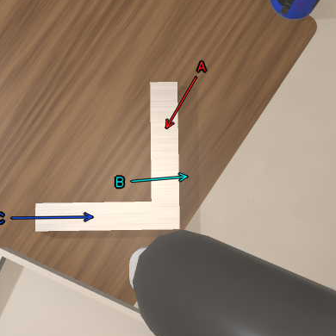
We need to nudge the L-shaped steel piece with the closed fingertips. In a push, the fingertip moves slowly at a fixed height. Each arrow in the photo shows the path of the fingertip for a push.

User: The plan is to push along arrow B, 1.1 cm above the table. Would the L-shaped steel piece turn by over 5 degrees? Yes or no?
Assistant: No
